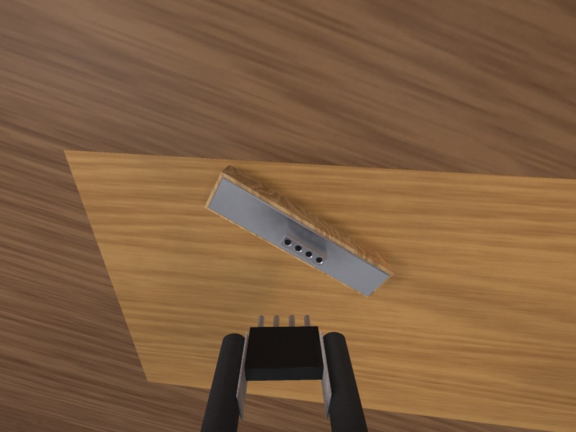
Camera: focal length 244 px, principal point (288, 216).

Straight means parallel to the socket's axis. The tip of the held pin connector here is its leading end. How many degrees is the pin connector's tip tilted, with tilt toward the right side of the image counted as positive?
-6°
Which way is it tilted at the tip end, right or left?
left
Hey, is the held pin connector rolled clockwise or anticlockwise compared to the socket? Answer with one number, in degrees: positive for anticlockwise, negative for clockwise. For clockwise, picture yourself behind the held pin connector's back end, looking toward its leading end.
31
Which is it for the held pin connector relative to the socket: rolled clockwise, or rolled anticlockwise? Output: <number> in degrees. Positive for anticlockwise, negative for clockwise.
31
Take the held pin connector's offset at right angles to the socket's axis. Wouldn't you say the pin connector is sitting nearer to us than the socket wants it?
No
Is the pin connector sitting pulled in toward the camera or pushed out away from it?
Pushed out away from the camera, 15.8 mm.
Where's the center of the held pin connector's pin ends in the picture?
(284, 317)
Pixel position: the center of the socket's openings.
(303, 251)
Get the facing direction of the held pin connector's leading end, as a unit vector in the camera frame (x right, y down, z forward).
[-0.02, -0.46, 0.89]
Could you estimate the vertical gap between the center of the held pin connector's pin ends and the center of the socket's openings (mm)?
39.1
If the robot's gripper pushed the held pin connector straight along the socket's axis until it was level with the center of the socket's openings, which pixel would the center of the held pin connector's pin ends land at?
(290, 270)
